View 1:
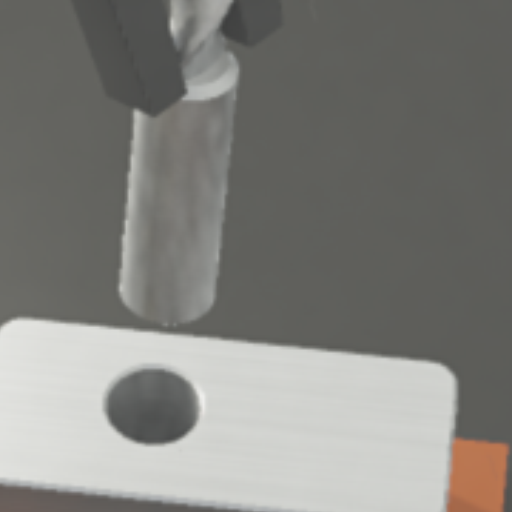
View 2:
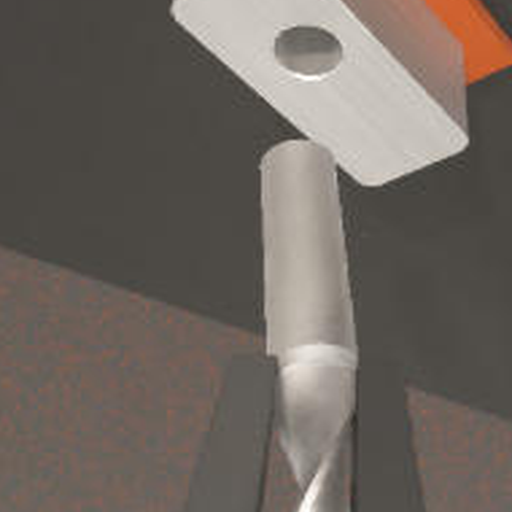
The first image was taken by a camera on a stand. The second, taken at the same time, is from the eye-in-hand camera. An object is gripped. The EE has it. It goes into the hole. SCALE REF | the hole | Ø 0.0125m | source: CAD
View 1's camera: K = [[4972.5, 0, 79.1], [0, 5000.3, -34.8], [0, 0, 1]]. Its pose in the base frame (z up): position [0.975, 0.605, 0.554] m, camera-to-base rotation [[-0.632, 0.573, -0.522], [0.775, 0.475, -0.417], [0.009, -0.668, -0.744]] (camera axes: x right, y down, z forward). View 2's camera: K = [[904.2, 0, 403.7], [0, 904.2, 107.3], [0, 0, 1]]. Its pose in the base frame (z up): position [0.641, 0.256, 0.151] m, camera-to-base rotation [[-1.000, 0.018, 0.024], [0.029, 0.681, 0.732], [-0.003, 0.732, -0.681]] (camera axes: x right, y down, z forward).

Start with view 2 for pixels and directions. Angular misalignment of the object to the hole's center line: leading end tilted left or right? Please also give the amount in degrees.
8° left
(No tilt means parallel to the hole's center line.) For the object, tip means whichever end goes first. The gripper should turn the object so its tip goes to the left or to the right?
So the tip goes to the right.
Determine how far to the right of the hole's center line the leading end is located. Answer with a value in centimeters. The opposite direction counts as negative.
0.02
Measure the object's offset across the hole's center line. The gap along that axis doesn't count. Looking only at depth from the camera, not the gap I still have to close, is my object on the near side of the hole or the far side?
It's on the far side.
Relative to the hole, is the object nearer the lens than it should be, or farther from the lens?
Farther
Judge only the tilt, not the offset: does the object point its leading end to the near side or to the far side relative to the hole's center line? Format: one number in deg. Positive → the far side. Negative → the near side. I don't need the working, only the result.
4
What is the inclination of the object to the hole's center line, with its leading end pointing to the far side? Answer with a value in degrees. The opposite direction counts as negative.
4
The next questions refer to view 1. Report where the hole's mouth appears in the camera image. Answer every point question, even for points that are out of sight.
[153, 404]
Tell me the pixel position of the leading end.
[166, 297]
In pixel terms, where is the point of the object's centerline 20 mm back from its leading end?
[178, 180]
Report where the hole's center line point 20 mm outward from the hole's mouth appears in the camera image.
[156, 309]
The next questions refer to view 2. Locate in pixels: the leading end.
[297, 160]
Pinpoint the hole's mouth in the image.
[308, 53]
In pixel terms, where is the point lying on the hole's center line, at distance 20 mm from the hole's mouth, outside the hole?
[299, 136]
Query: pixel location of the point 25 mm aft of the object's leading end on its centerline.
[307, 285]
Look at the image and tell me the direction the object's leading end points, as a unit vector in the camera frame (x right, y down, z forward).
[-0.14, -0.69, 0.71]
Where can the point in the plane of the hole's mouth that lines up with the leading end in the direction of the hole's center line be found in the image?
[308, 59]
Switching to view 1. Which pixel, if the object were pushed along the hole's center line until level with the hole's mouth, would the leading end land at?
[162, 410]
